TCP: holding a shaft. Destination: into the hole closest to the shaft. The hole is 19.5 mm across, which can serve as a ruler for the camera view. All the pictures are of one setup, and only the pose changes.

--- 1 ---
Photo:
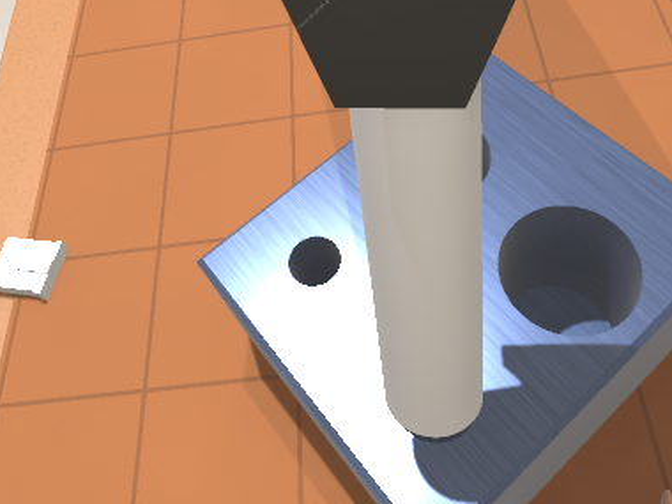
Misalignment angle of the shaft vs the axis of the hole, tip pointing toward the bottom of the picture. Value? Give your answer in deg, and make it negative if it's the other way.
18

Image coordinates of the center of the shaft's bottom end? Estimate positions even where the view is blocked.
(433,397)

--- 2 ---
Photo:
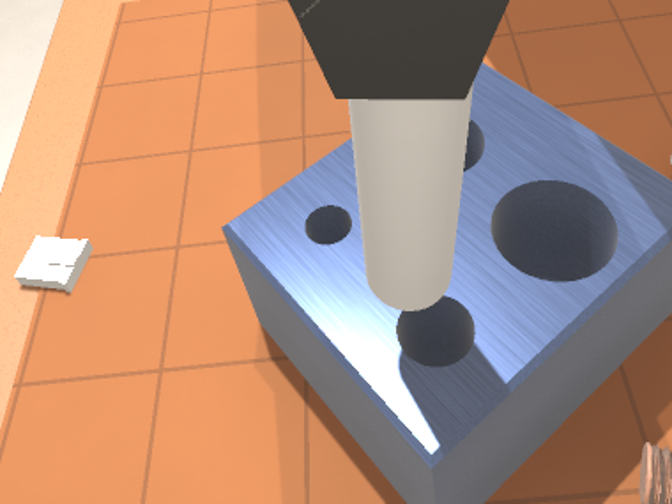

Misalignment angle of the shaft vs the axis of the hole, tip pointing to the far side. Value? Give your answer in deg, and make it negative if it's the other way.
9

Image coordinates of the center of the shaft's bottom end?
(408,272)

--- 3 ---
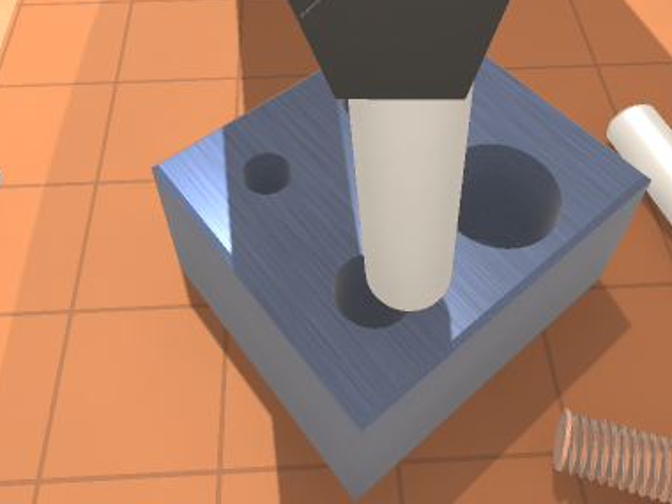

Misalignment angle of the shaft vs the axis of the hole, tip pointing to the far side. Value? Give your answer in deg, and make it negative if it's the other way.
5

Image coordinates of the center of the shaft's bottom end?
(408,272)

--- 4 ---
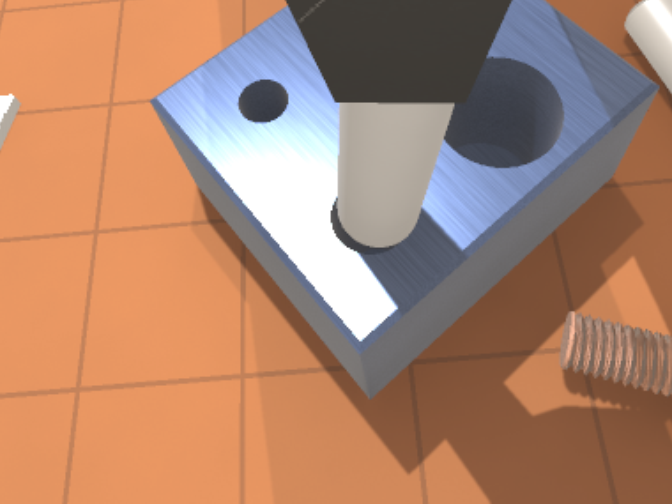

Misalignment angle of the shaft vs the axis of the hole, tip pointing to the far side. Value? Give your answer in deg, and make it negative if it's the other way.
5

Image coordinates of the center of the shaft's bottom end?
(377,209)

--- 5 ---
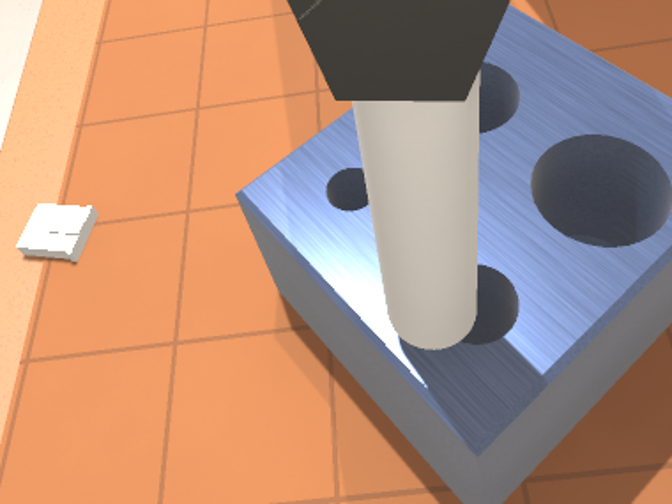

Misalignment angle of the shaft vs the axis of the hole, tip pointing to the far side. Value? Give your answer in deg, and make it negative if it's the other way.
-1

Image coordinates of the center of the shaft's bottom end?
(431,310)

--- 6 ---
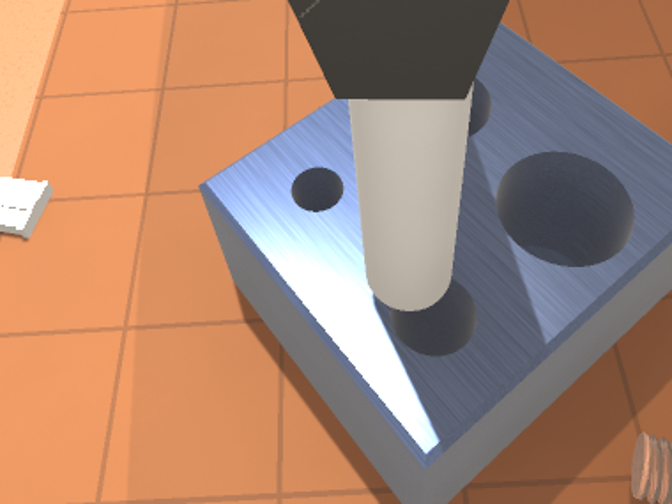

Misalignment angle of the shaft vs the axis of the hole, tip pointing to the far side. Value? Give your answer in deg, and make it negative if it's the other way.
3

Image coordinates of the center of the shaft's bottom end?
(408,272)

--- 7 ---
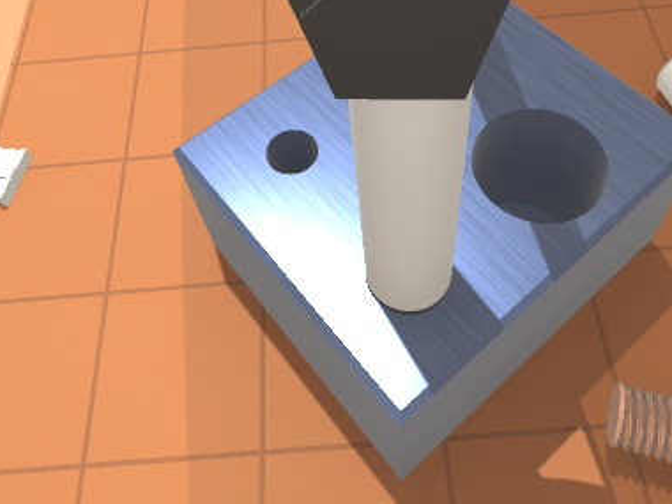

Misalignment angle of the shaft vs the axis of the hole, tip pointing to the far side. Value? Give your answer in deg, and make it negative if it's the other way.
0

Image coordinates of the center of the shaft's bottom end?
(408,272)

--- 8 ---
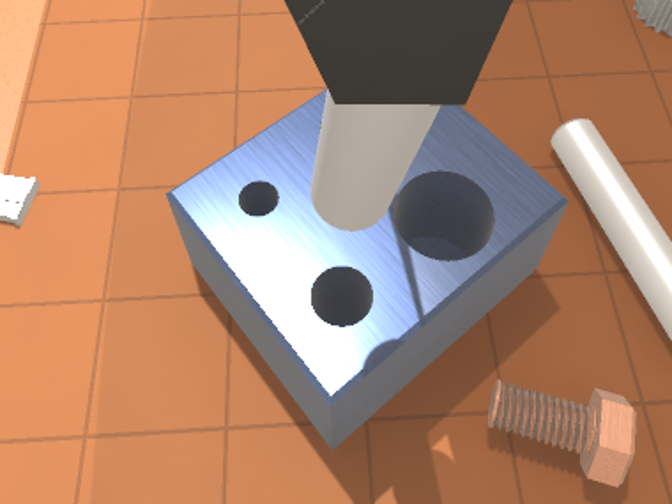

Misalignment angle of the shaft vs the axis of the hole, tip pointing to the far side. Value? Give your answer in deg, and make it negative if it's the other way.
12

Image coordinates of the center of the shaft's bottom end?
(350,193)
